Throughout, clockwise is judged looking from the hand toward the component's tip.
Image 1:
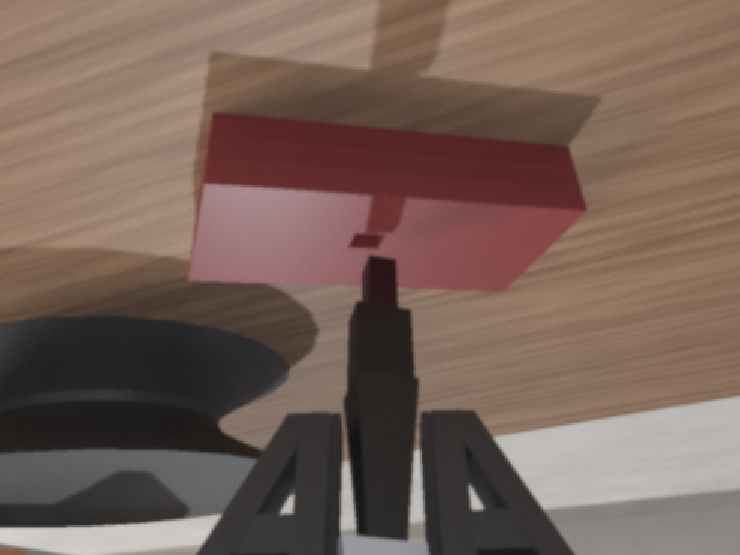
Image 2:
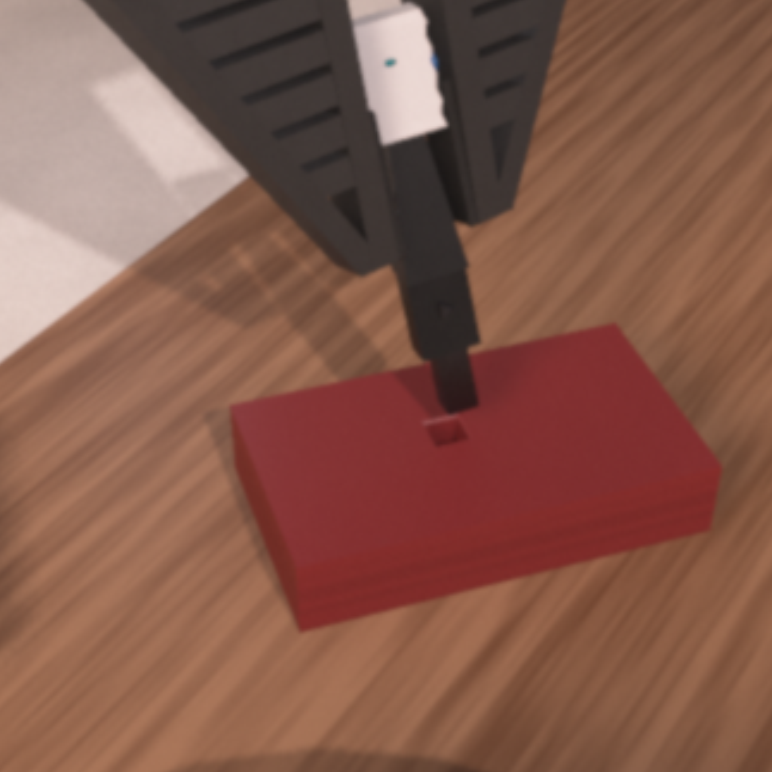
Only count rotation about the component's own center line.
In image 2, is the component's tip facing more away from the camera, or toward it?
Away
